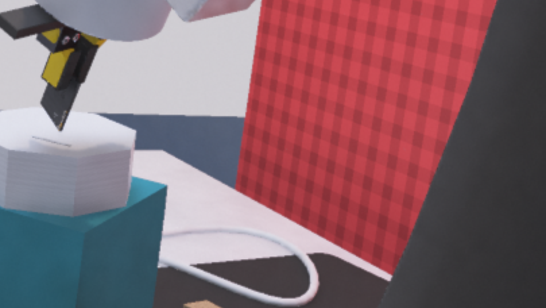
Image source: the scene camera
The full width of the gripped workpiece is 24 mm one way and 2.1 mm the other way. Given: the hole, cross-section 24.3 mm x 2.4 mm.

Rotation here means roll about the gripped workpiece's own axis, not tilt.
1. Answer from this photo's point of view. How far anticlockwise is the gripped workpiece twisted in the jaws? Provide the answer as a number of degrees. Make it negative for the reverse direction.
-19

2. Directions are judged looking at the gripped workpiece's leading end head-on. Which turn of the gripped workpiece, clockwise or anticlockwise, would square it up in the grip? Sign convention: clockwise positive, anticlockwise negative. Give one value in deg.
+19

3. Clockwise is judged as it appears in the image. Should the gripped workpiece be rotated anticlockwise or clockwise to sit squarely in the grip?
Anticlockwise
